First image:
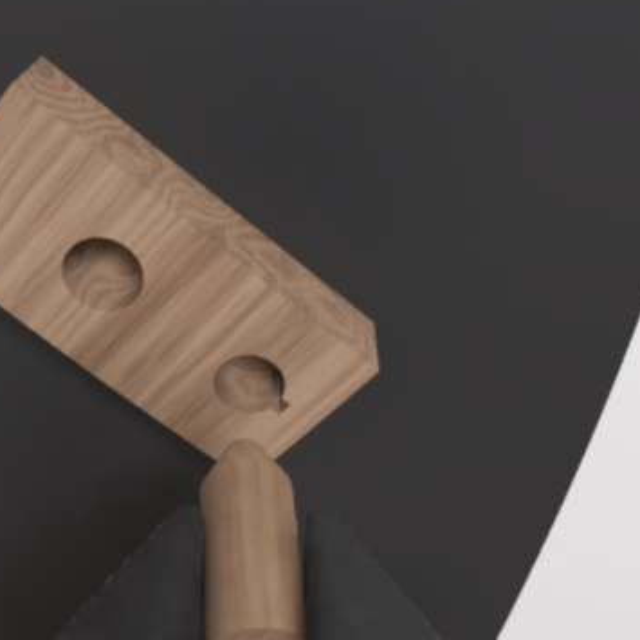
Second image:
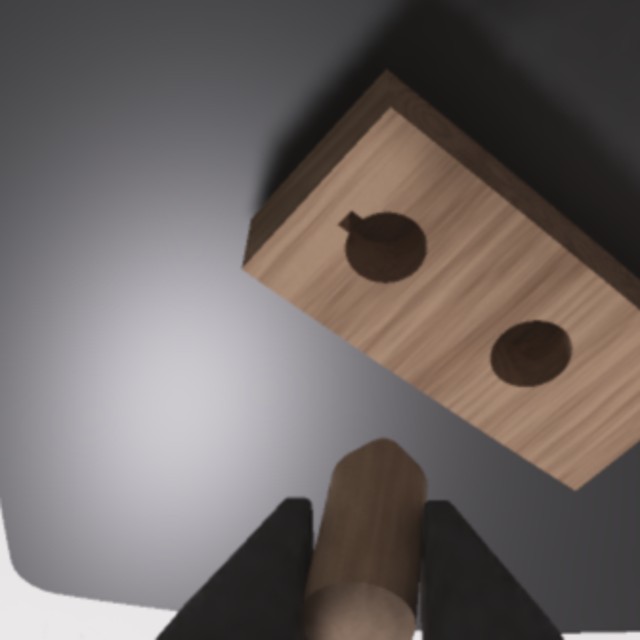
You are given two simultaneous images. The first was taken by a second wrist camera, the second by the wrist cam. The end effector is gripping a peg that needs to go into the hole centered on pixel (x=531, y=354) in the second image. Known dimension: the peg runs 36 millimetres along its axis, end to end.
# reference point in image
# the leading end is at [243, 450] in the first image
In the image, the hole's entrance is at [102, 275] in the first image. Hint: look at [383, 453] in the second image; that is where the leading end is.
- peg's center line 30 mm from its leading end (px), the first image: [255, 617]
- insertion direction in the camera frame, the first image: [0.06, -0.41, 0.91]
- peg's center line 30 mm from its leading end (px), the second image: [362, 591]
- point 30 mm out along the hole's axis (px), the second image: [561, 465]
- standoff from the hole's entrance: 36.1 mm
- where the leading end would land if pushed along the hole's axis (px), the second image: [376, 314]
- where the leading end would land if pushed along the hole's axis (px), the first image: [257, 326]
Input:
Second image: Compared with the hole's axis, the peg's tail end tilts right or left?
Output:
left
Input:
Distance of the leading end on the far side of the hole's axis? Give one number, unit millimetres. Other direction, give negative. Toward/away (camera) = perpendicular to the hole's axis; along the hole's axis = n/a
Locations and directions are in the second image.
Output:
-15.2
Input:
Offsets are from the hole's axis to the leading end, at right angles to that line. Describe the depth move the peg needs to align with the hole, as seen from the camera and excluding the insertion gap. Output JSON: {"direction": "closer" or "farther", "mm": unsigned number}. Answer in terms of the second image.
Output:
{"direction": "farther", "mm": 15.2}
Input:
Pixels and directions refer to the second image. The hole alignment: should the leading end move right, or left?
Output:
right
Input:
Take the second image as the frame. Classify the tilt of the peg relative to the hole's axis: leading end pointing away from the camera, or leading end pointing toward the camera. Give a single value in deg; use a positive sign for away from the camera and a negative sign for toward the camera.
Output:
10
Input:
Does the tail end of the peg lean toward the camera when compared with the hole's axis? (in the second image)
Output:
yes
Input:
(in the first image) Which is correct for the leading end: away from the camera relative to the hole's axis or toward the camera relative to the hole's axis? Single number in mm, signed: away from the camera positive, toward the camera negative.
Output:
2.0
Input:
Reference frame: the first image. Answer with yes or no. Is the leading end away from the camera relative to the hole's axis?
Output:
yes
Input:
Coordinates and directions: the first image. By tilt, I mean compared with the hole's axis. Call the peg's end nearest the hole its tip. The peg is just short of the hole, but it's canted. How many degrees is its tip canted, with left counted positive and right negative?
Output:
+9°
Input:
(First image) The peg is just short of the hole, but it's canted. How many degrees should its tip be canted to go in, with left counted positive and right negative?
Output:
-9°
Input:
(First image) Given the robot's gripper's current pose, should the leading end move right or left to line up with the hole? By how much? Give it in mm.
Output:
left, 30.5 mm
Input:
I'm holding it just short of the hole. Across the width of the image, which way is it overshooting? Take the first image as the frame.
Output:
To the right.
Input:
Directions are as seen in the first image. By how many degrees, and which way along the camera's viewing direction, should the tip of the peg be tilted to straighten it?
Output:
6° away from the camera
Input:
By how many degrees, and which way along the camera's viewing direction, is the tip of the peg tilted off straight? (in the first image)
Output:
6° toward the camera
